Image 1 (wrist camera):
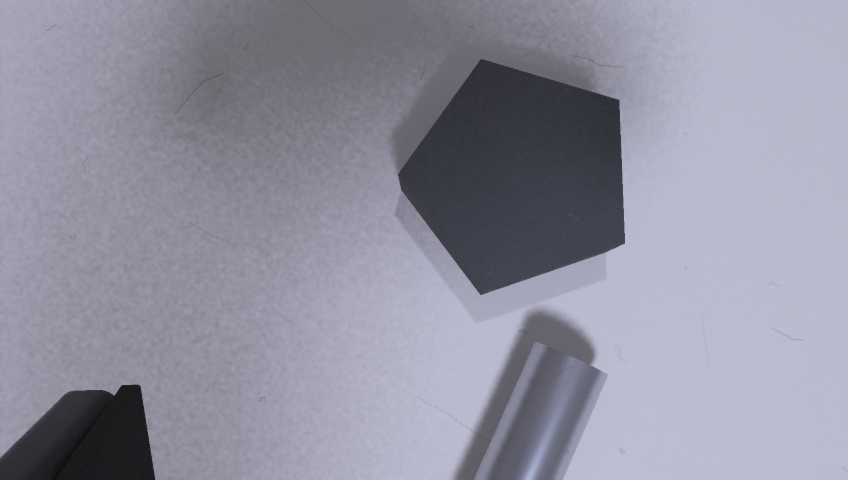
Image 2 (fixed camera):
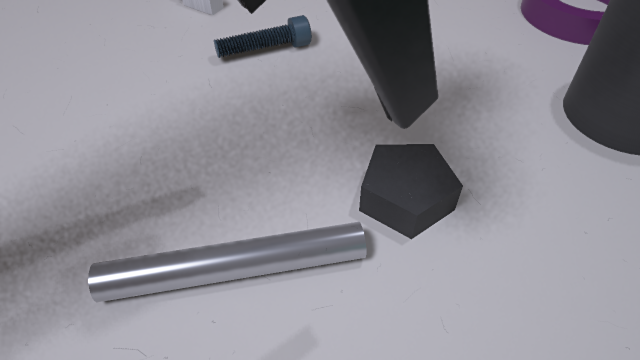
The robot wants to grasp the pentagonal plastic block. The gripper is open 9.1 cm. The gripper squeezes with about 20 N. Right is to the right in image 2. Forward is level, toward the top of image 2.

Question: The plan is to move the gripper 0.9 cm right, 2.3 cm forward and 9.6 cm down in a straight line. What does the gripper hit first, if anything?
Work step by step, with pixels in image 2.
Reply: Path of the gripper's tip: (326, 45) to (340, 166)
Height above the table: 12.3 cm to 2.7 cm
Nothing is in the way.
Answer: Nothing
